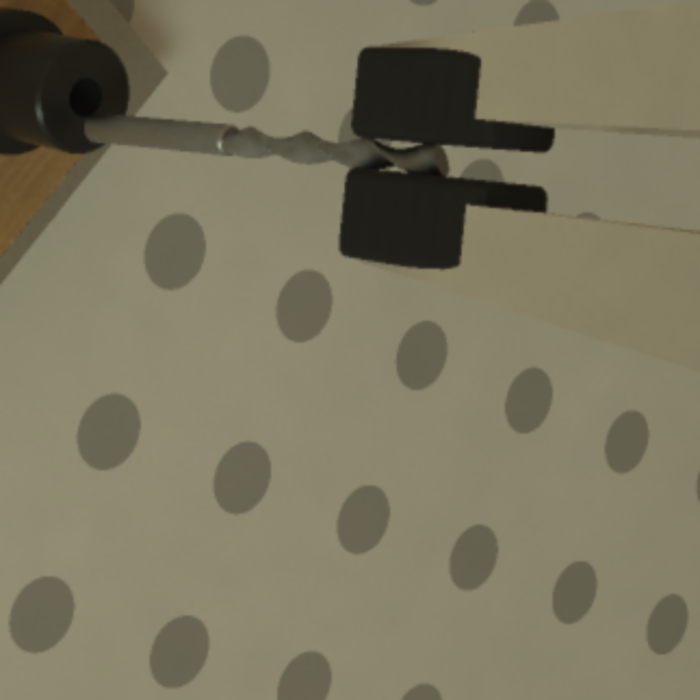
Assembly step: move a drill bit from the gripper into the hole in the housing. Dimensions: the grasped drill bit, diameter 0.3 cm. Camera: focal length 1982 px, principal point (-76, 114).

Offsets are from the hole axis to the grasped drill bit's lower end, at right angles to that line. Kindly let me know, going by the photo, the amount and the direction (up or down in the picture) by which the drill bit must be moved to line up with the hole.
Up, 2.9 mm
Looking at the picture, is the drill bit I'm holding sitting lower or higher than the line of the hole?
lower
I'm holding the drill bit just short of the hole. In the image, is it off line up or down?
down
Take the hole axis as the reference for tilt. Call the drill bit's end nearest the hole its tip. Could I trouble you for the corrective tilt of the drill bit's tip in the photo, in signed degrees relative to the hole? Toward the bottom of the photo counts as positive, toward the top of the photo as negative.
-5°
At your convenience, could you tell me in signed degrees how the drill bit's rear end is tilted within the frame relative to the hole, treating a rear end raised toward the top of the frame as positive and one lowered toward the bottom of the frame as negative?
+5°
